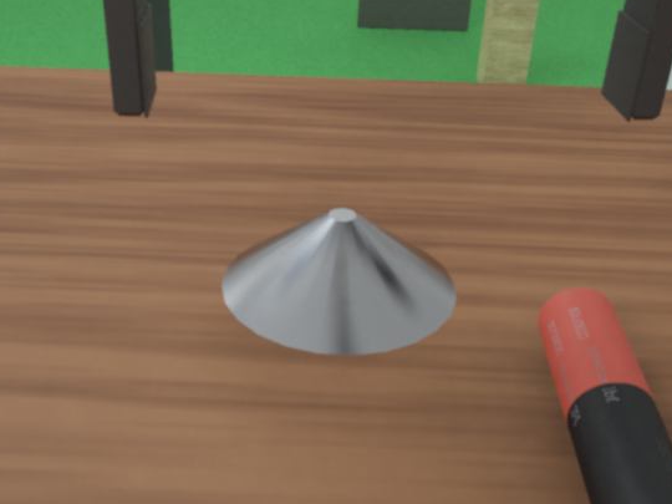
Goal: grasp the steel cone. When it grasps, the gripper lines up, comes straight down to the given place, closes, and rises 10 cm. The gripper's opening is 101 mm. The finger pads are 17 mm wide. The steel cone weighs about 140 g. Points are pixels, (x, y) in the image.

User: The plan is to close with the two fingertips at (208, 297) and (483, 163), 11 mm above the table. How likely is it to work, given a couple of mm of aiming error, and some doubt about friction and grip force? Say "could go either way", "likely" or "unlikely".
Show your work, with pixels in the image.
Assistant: Way in: clear.
The fingers overlap it by 8 mm from their tips.
They meet a corner or a slope.
That's too steep for friction to hold.
Answer: unlikely
